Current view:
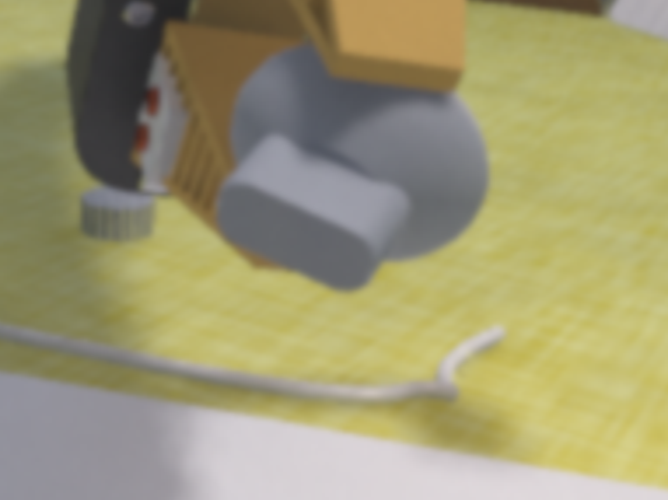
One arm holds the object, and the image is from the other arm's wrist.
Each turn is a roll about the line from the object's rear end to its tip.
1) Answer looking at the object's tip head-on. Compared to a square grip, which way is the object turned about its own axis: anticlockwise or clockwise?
Anticlockwise
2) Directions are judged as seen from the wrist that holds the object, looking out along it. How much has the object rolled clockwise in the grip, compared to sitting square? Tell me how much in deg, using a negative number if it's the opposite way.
+4.1
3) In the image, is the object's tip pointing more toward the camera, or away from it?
Toward
